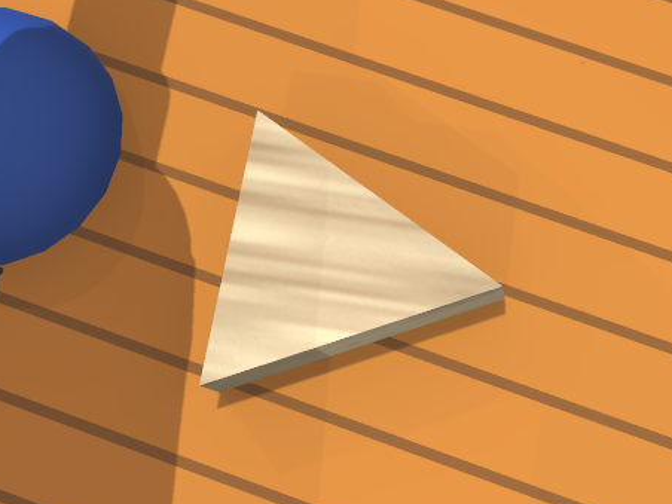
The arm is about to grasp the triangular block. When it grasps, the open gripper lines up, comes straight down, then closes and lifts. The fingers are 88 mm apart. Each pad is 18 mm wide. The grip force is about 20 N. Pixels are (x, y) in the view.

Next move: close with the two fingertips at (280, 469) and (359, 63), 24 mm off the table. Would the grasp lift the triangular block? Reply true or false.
false
